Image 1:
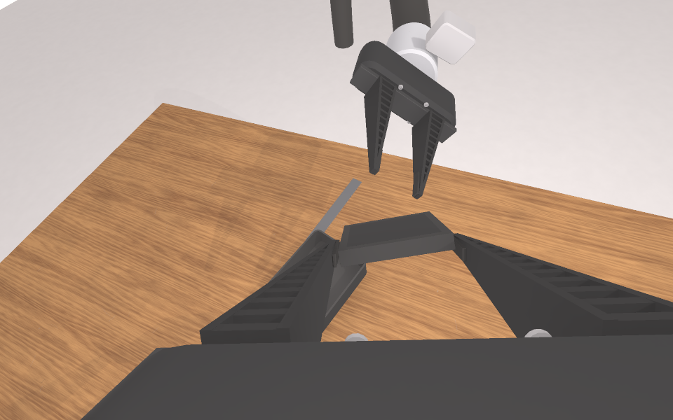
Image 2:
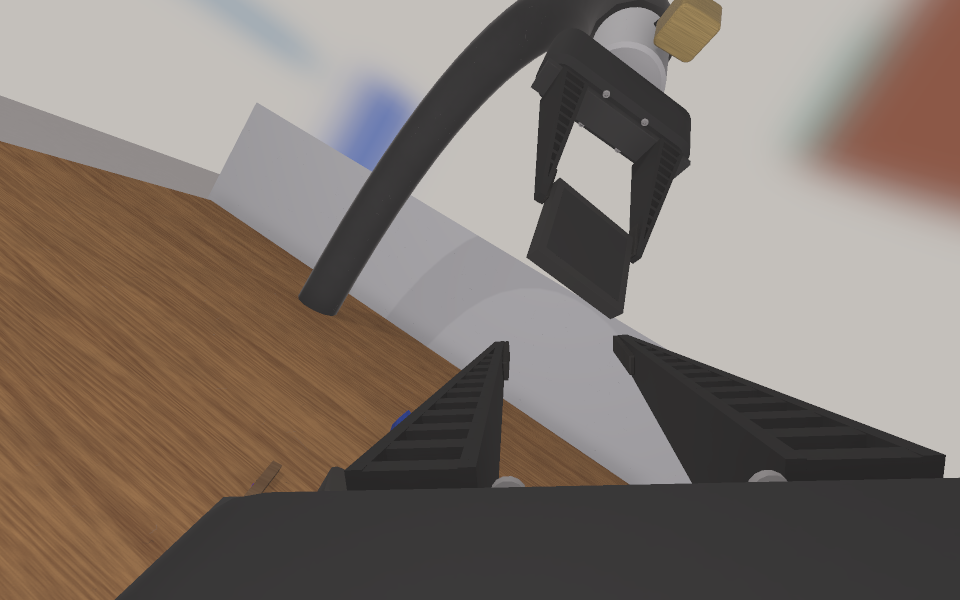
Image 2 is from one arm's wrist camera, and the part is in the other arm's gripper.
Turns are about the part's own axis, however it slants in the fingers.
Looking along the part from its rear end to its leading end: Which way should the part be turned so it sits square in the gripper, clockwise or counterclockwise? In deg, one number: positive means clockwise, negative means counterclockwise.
6

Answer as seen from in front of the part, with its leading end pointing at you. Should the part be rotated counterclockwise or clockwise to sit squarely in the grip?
counterclockwise
